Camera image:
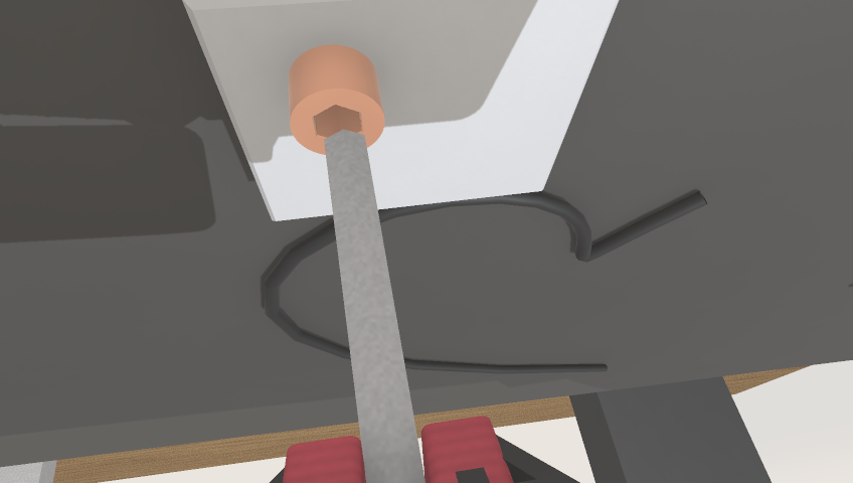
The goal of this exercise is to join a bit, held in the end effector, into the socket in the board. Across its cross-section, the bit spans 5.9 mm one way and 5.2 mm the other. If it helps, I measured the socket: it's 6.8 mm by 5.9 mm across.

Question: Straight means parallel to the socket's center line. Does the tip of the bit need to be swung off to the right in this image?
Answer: Yes.
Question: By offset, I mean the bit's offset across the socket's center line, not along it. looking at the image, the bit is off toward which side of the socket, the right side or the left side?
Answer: the right side
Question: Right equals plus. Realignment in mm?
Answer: -0.6 mm
